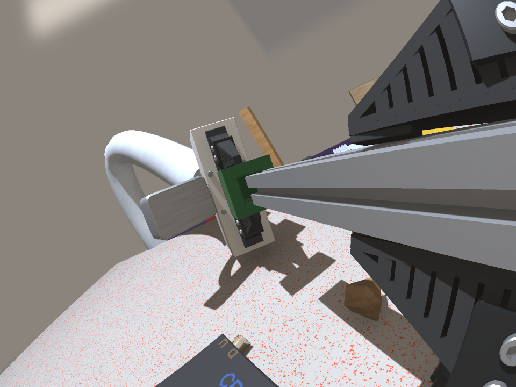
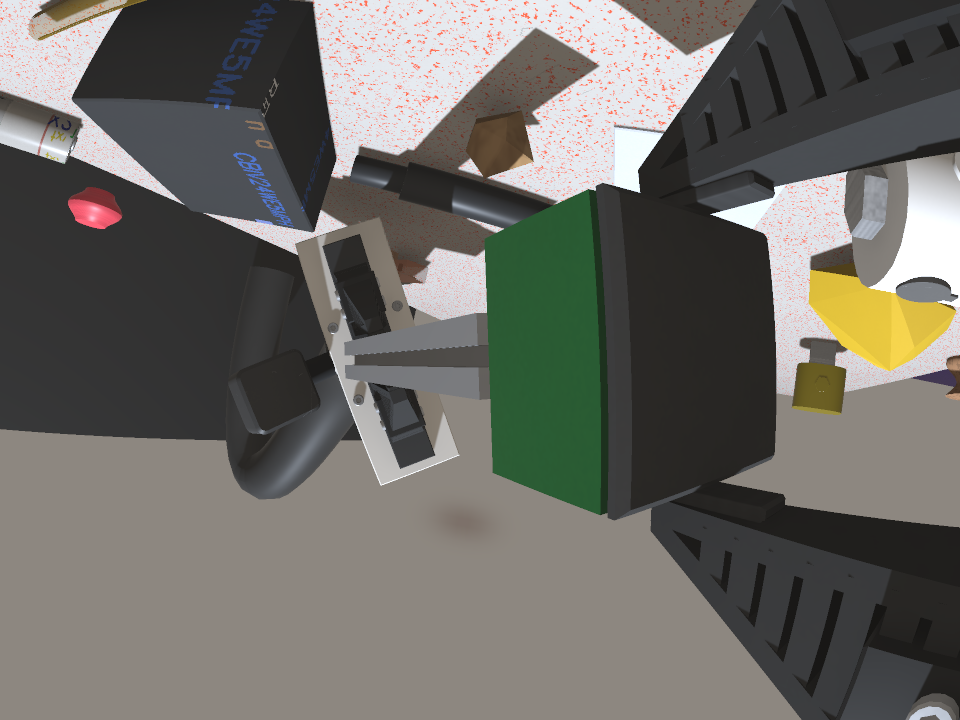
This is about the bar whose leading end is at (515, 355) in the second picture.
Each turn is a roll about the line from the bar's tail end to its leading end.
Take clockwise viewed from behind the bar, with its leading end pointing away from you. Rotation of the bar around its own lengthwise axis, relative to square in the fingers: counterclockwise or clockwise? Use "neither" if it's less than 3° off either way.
counterclockwise
